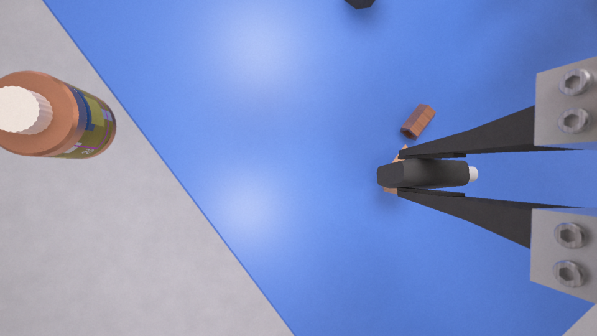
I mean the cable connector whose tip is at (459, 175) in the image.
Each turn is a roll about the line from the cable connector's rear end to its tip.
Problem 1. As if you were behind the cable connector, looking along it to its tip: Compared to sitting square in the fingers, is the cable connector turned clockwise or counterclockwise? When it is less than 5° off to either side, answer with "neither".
Counterclockwise
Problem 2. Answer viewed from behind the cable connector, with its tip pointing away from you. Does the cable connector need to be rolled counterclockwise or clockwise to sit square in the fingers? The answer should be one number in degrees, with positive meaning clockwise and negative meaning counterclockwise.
7.5
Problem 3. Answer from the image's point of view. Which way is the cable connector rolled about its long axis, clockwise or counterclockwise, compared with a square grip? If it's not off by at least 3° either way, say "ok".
Counterclockwise
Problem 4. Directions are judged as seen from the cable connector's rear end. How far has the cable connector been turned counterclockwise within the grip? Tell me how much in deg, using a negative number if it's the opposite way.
7.5
